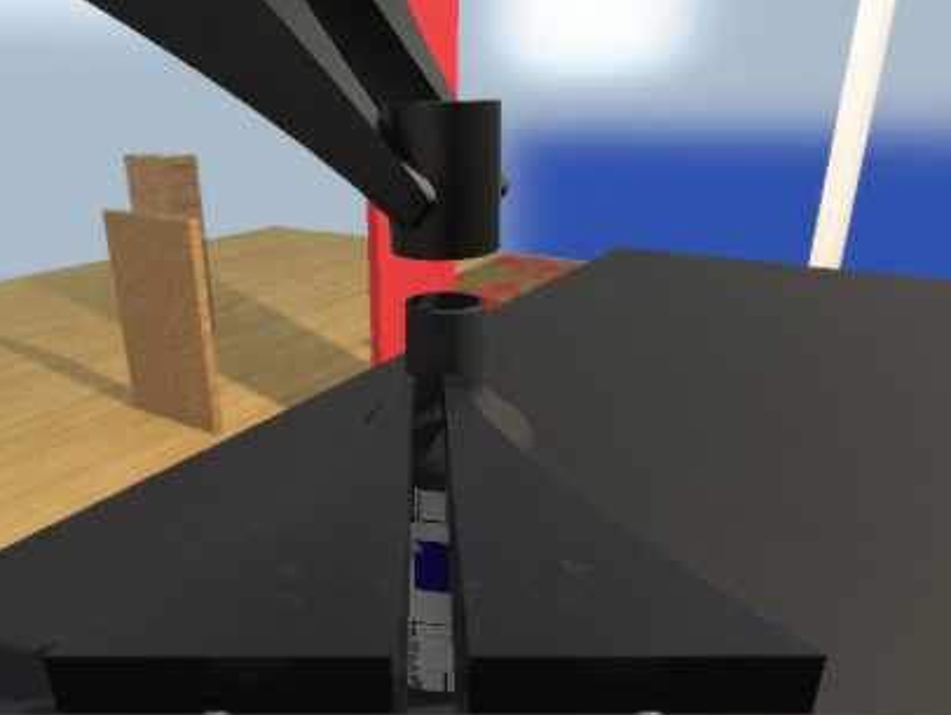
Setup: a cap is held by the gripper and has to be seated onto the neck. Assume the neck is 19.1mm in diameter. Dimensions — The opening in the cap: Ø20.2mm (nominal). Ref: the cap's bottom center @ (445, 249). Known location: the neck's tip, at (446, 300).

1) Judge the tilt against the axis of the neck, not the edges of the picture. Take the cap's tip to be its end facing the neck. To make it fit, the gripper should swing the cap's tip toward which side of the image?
Left
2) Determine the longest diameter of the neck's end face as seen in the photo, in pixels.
83
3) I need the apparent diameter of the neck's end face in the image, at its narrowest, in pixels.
22
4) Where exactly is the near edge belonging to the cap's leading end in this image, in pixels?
(445, 261)
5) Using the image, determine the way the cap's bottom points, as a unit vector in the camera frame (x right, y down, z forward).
[0.04, 0.93, 0.38]
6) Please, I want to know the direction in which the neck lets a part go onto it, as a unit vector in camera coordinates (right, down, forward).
[0.01, 0.93, 0.36]
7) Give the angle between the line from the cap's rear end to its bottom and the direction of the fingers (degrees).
49
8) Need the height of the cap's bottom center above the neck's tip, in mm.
12.0
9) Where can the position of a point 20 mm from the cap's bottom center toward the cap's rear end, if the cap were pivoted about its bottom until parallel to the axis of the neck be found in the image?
(445, 155)
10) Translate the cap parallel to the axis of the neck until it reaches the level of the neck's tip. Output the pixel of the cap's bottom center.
(444, 300)
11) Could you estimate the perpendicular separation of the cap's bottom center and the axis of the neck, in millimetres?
0.3
